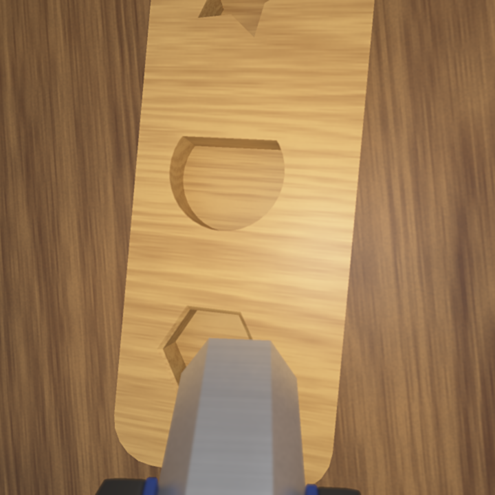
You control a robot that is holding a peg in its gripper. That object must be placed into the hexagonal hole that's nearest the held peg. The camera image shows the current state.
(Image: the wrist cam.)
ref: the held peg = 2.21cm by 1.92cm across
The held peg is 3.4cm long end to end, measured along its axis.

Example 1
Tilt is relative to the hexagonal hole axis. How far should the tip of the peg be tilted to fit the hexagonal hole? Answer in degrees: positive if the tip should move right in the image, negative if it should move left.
+7°
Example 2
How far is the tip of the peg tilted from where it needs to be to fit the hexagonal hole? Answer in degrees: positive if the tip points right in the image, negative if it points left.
-7°
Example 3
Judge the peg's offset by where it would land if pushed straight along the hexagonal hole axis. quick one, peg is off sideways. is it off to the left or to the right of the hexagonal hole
to the right
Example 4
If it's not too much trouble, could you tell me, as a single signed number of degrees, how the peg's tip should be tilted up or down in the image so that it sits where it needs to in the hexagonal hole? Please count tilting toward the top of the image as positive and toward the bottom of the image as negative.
-33°
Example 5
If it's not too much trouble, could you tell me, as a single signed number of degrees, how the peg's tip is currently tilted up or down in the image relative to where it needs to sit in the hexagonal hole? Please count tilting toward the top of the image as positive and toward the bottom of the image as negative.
+33°
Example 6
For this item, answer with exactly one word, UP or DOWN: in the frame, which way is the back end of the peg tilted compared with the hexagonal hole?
DOWN
